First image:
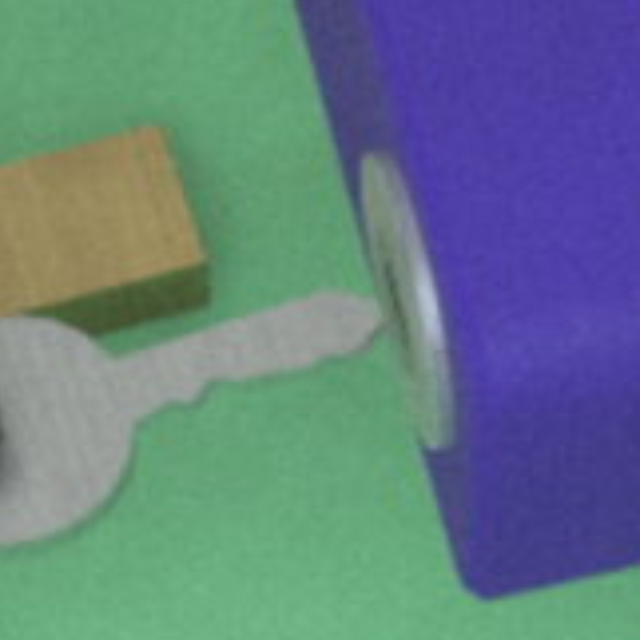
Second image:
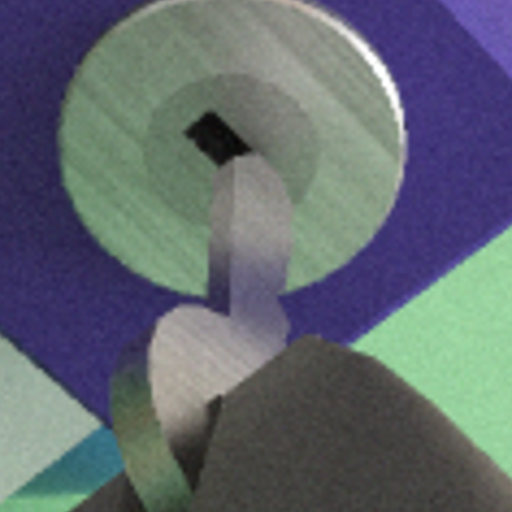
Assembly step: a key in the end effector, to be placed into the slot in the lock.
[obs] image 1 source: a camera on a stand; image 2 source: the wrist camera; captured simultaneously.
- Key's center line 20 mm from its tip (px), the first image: (146, 393)
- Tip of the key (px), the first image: (379, 316)
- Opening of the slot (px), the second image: (230, 154)
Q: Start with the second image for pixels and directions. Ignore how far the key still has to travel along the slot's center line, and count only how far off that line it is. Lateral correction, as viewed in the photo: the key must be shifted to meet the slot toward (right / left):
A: Left
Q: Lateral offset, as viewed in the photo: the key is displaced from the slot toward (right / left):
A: Right
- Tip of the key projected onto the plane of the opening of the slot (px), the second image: (257, 158)
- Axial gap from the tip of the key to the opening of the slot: 1.8 mm
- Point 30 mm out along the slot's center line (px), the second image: (218, 387)
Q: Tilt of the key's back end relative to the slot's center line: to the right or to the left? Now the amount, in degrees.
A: 0°
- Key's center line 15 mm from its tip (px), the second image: (253, 298)
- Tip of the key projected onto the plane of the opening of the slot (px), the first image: (401, 311)
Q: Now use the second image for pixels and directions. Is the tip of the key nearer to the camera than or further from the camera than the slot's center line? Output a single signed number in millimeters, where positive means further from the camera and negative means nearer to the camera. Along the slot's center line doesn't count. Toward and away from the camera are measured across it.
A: 0.2
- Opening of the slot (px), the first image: (396, 302)
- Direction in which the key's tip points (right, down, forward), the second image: [0.03, -0.65, 0.76]
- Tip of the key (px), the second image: (256, 170)
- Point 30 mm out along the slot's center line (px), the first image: (39, 383)
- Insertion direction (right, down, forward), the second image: [0.03, -0.57, 0.82]
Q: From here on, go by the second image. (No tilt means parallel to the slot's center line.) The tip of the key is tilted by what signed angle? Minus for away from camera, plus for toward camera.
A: +6°
